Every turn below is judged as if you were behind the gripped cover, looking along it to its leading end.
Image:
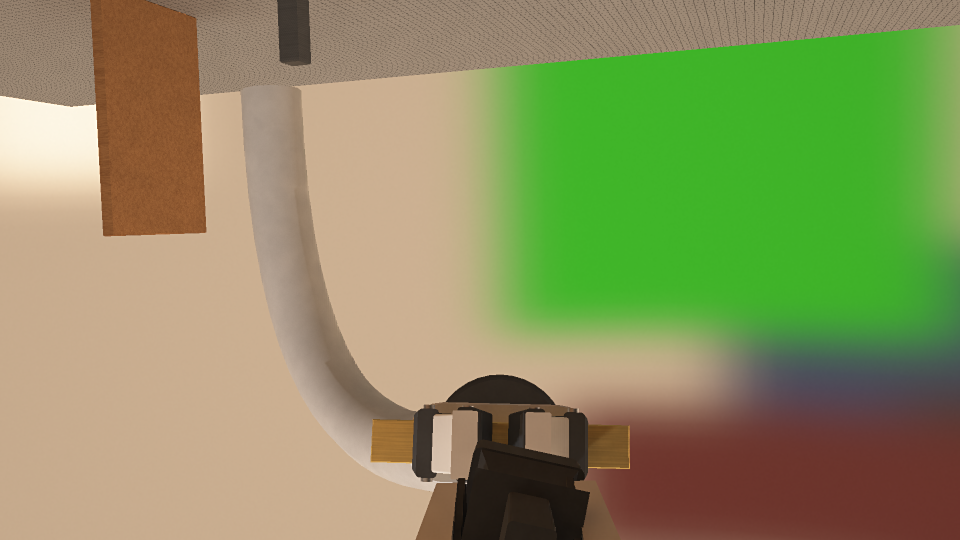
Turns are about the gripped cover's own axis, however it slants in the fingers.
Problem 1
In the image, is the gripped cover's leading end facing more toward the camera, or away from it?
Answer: Away
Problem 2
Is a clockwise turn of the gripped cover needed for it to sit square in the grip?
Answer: No
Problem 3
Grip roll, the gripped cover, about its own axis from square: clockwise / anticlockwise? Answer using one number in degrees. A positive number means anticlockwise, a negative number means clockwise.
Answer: -13.0
